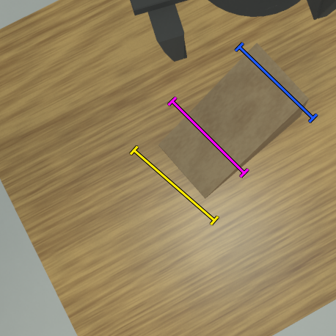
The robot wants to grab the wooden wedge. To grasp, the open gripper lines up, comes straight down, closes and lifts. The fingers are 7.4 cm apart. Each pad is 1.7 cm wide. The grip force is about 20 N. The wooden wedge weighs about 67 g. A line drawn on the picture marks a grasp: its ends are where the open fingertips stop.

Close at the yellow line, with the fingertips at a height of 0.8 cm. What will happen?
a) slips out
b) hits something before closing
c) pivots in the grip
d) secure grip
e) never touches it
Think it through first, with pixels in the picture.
Open fingertips: [134, 150] and [214, 220]
Way in: clear.
Between the pads: nothing. They close 0.5 cm short of it.
Answer: e
